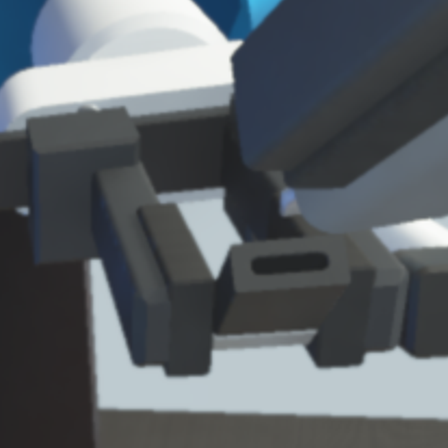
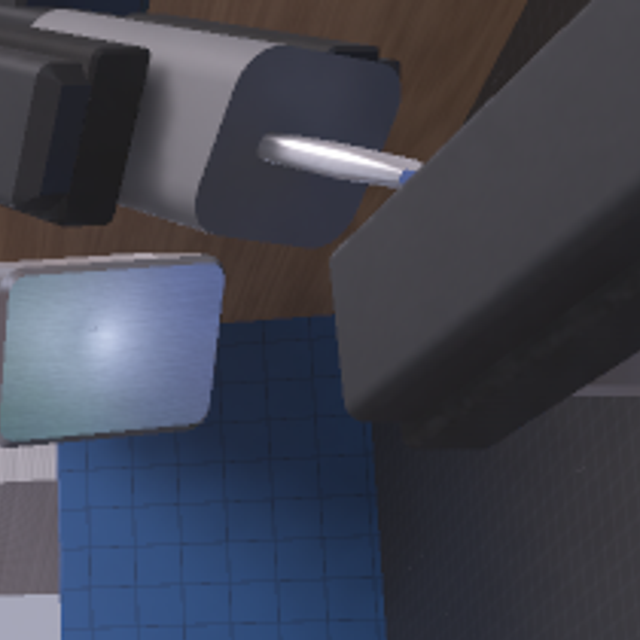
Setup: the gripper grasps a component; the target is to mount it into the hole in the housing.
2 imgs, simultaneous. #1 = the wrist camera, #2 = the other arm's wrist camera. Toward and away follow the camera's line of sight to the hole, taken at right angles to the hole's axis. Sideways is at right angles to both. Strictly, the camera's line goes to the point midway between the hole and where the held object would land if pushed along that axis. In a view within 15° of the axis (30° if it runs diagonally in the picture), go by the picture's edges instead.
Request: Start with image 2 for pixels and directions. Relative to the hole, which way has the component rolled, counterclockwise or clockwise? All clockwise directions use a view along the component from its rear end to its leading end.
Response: counterclockwise

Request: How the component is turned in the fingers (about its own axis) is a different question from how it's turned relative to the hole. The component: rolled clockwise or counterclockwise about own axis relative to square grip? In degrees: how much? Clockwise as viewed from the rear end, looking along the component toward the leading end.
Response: counterclockwise, 8 degrees

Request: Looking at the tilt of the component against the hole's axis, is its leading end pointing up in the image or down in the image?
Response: up

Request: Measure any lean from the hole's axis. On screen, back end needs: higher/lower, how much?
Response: Higher, 13°

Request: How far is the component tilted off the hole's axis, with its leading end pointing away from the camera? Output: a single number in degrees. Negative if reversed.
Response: 12

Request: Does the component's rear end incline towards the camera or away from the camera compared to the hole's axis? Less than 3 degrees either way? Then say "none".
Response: towards

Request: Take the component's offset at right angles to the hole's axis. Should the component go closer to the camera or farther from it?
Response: Closer

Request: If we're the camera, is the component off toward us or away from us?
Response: away from us

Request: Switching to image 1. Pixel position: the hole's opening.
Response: [289, 263]

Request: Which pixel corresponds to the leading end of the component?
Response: [297, 209]

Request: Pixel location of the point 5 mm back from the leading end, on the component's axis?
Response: [319, 193]

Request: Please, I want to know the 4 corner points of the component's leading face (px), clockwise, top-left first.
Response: [278, 207], [312, 202], [315, 211], [281, 216]

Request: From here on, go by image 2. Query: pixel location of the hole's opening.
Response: [485, 237]

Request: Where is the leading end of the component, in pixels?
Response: [419, 179]

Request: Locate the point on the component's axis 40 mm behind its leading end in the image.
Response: [143, 114]

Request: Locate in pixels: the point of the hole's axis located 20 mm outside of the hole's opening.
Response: [375, 165]

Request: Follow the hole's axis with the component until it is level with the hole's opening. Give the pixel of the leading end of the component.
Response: [517, 241]

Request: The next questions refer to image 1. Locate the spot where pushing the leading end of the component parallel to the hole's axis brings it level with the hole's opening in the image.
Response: [268, 267]
